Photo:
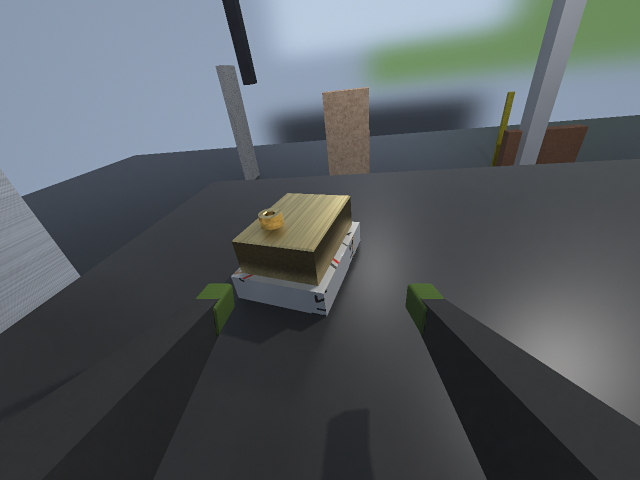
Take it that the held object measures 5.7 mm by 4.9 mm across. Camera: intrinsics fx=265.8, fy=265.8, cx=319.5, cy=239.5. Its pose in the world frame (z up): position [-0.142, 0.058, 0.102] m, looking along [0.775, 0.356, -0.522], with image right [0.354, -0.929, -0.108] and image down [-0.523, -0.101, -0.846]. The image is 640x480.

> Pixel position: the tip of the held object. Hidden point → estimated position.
(250, 84)
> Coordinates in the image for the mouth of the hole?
(269, 213)
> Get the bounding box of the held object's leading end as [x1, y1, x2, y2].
[243, 83, 257, 85]
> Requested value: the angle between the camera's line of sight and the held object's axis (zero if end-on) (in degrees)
87°
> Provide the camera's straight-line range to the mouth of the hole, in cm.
14.4 cm
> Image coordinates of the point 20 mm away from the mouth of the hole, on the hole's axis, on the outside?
(261, 176)
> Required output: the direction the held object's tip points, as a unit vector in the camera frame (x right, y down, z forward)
[0.12, 0.81, 0.57]
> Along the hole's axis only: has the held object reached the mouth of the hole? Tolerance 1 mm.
no
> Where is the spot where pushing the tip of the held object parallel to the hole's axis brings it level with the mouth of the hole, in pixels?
(278, 213)
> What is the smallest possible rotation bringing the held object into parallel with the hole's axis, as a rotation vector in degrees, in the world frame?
[0, 4, 0]
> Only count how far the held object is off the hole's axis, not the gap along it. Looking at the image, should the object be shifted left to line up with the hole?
Yes
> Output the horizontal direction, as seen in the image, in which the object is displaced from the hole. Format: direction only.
right
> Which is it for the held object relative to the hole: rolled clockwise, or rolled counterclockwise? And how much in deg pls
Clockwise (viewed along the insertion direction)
Can't tell exactly from this view: probably between 21° clockwise and 12° counterclockwise. I'd look again from closer, or from another side.
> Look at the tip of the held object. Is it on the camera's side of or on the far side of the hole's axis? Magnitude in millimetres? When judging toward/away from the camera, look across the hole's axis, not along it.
camera's side, 3.1 mm
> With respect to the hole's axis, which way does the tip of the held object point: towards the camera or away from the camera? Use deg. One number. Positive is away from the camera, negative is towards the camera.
3
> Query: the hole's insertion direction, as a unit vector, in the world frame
[0.00, 0.00, -1.00]
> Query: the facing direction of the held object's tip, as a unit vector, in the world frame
[0.06, 0.01, -1.00]
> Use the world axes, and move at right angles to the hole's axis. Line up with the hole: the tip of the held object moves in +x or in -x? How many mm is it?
+x, 0.2 mm
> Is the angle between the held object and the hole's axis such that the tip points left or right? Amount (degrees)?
right, 2°
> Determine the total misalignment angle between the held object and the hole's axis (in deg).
4°
